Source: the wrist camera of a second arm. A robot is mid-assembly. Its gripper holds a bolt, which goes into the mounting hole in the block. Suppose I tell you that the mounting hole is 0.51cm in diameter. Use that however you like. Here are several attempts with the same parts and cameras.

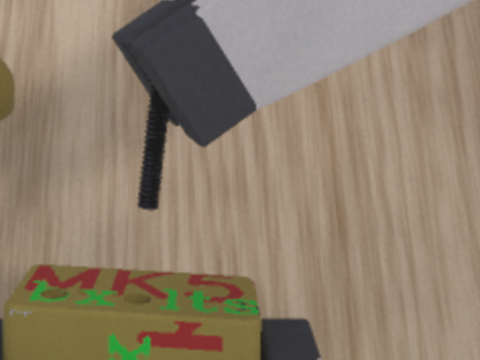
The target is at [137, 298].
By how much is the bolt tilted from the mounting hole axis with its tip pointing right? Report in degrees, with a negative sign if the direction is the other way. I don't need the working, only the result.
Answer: -5
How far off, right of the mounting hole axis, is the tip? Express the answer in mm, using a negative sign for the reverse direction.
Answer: 1.4
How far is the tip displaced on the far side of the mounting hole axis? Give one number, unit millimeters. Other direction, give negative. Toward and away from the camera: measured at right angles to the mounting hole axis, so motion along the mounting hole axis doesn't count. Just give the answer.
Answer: -6.0
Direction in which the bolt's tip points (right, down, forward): [-0.11, 0.99, 0.06]

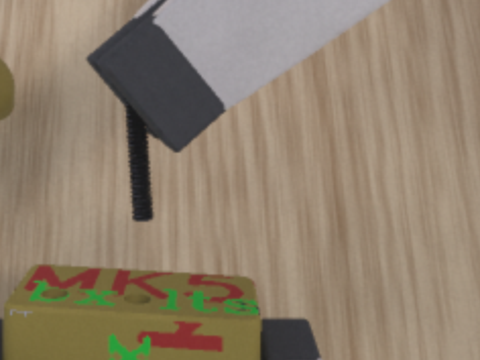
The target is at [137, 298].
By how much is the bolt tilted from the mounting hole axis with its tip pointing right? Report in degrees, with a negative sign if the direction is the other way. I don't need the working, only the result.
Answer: 6
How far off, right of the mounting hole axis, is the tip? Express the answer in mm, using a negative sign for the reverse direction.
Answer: 0.6
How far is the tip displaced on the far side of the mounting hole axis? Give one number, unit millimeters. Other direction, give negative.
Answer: -3.6
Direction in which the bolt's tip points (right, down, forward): [0.07, 1.00, 0.04]

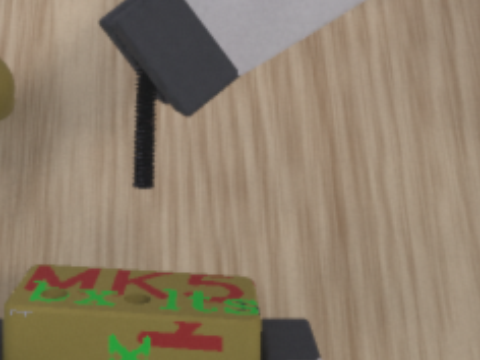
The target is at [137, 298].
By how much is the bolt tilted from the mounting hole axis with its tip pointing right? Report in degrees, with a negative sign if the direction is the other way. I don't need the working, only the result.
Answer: 0
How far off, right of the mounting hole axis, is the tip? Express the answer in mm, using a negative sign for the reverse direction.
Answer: 0.5
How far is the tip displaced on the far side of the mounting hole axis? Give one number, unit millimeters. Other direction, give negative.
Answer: -6.5
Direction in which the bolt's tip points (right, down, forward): [-0.03, 1.00, 0.01]
